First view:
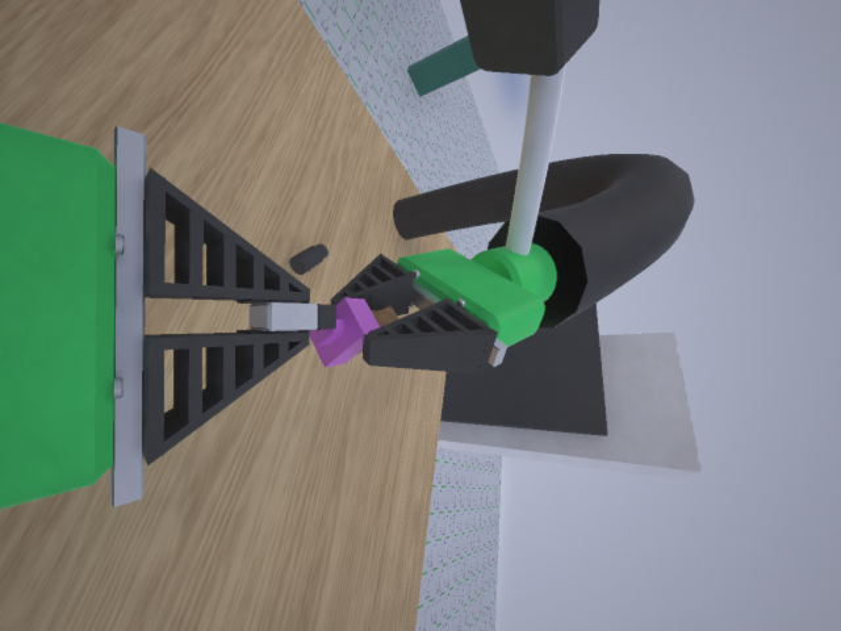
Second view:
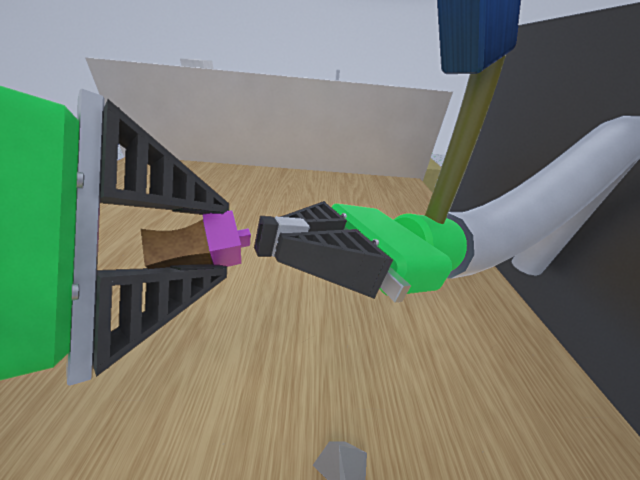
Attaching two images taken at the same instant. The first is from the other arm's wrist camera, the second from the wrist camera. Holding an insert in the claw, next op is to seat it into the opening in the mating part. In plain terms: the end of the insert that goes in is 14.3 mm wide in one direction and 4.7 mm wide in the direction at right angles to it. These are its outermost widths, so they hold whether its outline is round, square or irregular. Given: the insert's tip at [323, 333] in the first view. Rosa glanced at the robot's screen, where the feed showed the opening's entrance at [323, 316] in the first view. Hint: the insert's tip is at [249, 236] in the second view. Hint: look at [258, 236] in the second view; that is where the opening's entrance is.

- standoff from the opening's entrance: 2 mm
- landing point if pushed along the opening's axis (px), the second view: [254, 236]
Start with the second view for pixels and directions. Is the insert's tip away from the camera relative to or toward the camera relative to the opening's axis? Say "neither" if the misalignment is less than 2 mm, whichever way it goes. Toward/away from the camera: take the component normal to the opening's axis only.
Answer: away
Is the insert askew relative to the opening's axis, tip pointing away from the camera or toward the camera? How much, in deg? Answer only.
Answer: toward, 7.5°
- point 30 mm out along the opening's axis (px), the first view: [384, 317]
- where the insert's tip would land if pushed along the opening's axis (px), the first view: [318, 334]
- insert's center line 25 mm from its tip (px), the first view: [363, 331]
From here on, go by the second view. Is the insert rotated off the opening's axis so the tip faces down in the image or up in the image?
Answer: up
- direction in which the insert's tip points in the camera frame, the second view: [0.90, -0.20, 0.38]
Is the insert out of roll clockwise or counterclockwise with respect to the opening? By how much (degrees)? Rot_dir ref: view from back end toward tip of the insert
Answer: clockwise, 35.0°
